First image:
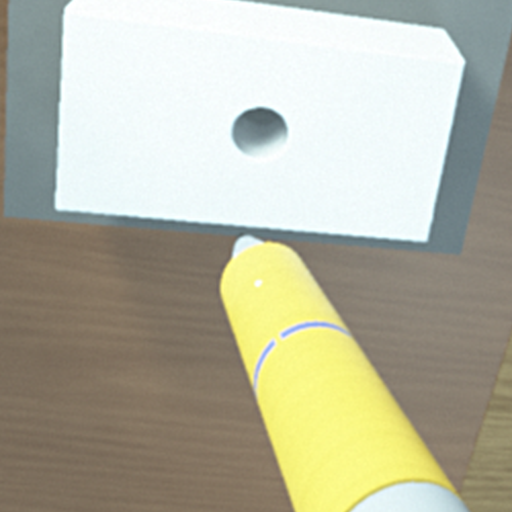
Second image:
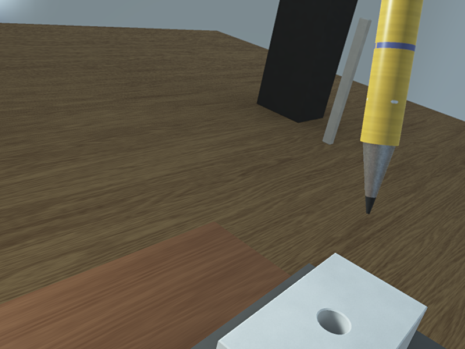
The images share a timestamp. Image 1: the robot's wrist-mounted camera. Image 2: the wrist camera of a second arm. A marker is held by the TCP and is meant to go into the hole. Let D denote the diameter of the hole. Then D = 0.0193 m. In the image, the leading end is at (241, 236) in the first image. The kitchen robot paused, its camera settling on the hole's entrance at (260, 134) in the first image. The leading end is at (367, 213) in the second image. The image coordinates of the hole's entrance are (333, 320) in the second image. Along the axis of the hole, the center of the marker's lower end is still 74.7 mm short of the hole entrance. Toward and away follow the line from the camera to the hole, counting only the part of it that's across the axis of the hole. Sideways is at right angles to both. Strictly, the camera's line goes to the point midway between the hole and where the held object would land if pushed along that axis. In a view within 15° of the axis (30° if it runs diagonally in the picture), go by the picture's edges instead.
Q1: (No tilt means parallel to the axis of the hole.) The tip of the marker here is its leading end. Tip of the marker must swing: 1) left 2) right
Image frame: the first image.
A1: 2
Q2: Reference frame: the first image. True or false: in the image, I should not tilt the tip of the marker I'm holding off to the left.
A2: True
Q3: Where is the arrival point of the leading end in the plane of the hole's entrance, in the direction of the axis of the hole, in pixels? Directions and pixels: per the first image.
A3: (249, 125)
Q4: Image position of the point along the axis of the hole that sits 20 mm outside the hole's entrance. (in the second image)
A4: (344, 294)
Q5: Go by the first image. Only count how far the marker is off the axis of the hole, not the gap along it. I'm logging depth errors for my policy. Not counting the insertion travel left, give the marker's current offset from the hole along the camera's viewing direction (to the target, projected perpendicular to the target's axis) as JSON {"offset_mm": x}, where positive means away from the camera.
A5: {"offset_mm": -2.9}
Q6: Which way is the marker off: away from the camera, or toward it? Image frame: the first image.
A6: toward
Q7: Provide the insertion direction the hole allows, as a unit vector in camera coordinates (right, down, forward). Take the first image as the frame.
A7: [-0.15, -0.35, 0.92]
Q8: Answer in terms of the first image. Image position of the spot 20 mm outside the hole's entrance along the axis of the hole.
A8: (259, 158)
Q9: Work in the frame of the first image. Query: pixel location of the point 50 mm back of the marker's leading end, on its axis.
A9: (276, 307)
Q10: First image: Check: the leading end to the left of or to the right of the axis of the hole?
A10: left
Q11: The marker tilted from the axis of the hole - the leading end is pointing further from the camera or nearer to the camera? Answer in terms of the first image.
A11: further
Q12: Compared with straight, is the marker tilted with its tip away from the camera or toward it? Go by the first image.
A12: It's tilted with its tip away from the camera.
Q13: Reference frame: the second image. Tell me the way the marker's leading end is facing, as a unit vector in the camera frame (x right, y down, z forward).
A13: [-0.10, 0.98, 0.19]
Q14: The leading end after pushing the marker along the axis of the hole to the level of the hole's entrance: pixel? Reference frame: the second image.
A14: (326, 321)
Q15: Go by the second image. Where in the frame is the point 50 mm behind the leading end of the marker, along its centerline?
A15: (383, 114)
